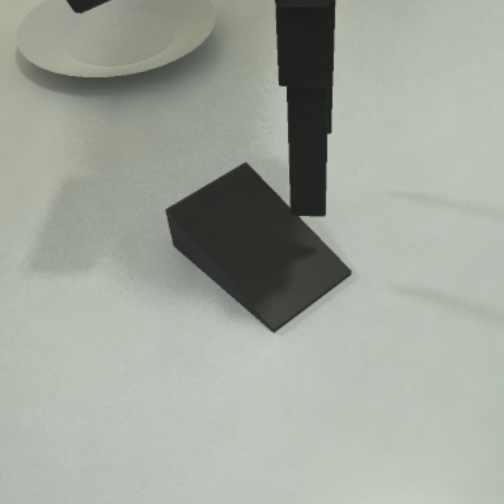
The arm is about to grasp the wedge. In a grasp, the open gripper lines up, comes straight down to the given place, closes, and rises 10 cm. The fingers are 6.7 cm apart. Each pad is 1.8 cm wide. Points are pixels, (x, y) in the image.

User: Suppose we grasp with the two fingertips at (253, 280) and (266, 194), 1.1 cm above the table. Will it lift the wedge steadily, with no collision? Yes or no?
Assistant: No
